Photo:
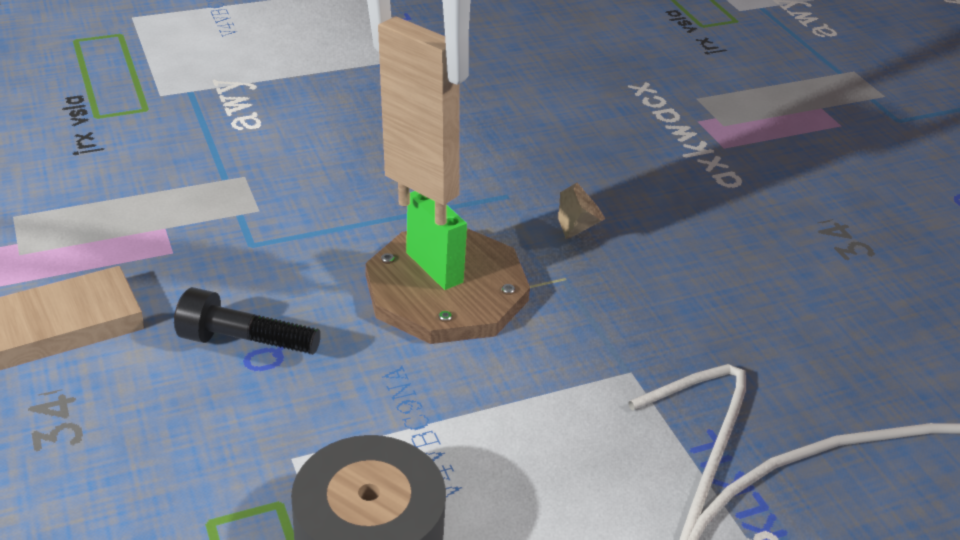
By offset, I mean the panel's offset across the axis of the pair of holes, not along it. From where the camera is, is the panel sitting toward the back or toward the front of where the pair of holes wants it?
front

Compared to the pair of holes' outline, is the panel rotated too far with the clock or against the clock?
against

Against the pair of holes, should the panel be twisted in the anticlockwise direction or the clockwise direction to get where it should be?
clockwise

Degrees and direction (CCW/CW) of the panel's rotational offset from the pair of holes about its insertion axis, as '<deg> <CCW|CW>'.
14 CCW

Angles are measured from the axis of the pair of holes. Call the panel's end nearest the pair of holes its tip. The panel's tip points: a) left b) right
b

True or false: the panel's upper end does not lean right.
true

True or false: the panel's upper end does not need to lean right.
false

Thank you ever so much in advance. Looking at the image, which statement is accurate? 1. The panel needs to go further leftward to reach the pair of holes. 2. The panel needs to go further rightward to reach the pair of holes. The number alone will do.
2
